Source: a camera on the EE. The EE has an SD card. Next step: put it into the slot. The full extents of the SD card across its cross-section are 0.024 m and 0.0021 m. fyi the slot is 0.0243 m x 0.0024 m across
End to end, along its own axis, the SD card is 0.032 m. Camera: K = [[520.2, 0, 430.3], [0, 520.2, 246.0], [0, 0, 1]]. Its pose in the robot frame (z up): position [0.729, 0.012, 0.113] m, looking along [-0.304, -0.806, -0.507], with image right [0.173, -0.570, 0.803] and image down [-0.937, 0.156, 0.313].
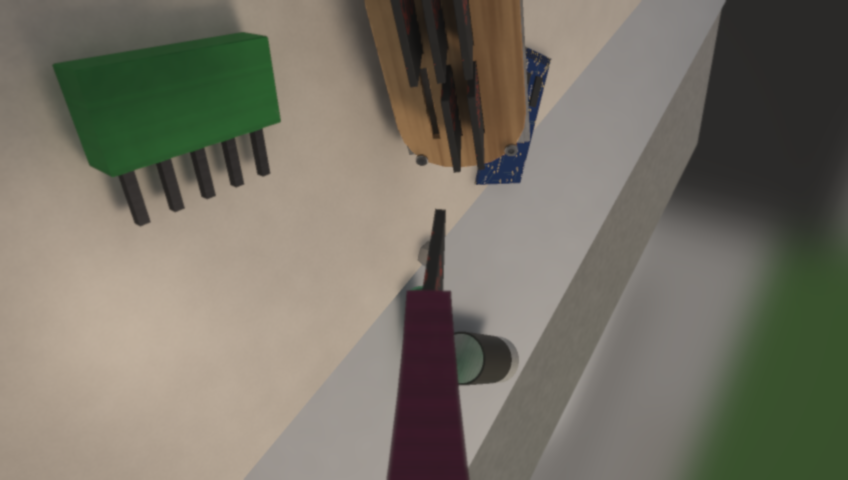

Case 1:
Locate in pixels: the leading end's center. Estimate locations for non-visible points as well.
x=439, y=251

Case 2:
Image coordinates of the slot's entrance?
x=429, y=105

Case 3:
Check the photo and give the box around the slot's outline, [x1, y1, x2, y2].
[418, 68, 440, 139]

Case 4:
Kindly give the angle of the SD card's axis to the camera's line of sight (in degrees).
48°

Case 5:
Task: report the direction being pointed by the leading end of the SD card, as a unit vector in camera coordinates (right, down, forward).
[0.12, -0.73, 0.68]

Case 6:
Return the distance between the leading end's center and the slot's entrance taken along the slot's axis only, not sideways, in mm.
68 mm

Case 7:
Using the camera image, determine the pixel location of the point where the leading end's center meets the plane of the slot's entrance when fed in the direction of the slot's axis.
x=449, y=83

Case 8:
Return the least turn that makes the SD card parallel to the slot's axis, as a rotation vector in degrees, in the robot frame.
[3, 2, 0]

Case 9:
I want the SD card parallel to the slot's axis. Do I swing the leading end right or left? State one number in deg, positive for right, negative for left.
-4

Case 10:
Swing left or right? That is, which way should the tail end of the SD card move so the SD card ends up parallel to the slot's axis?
Right

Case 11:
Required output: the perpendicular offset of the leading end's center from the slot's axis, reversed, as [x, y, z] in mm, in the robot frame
[-7.4, -0.5, -6.0]

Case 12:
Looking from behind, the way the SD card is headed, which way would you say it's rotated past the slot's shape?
Clockwise.

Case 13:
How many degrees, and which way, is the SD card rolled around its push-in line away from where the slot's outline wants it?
11° clockwise.

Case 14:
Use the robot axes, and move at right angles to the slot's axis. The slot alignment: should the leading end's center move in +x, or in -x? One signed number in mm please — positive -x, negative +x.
7

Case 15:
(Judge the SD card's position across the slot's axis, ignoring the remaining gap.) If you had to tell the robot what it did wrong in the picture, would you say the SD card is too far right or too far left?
I'd say it's too far right.

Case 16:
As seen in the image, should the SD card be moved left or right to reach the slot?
Left

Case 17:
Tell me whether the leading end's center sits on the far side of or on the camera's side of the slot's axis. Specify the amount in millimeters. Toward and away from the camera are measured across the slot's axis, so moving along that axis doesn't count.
Camera's side, 8 mm
